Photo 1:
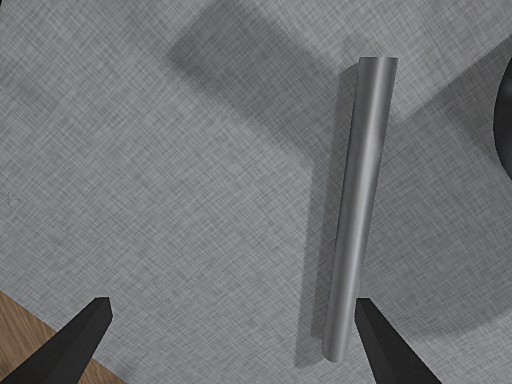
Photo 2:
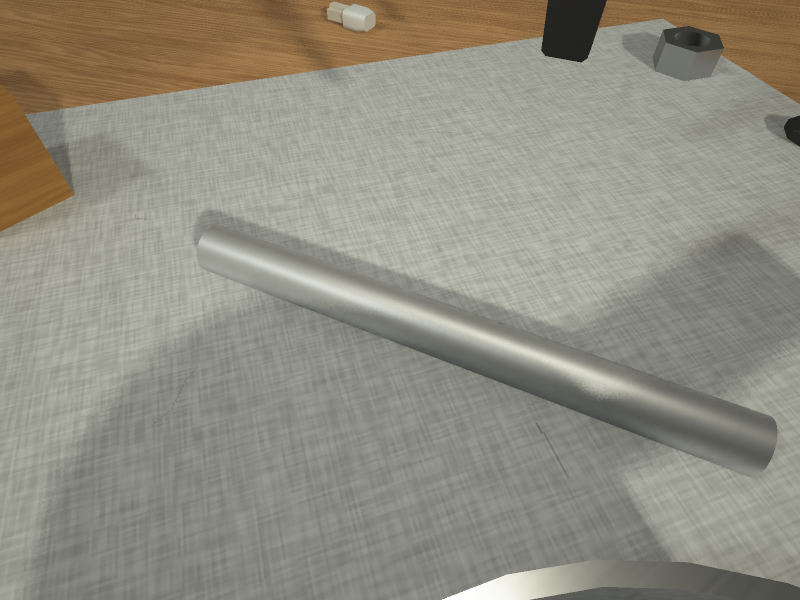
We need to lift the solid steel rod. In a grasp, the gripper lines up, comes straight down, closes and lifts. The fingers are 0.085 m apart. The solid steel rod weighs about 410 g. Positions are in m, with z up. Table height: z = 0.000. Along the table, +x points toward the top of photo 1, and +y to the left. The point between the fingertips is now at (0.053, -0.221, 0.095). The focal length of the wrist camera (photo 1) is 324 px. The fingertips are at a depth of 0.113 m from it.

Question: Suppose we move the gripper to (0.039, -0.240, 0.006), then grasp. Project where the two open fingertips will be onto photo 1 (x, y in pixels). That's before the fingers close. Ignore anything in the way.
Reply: (207, 227) and (344, 227)

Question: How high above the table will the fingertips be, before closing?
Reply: 0.006 m

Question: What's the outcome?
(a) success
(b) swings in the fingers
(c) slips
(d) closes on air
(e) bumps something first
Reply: e
